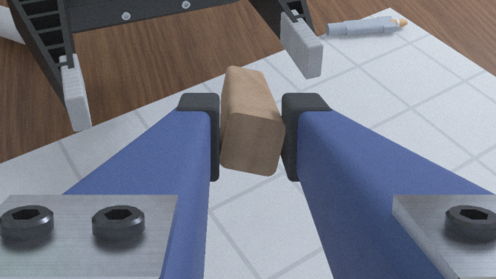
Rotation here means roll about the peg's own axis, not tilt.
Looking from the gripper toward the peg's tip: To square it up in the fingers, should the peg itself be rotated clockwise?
No
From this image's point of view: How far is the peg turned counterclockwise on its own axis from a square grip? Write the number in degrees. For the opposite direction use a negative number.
-12
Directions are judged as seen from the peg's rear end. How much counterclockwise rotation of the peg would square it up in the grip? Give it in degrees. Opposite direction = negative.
12
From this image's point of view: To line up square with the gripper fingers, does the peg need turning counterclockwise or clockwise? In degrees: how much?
Counterclockwise, 12°
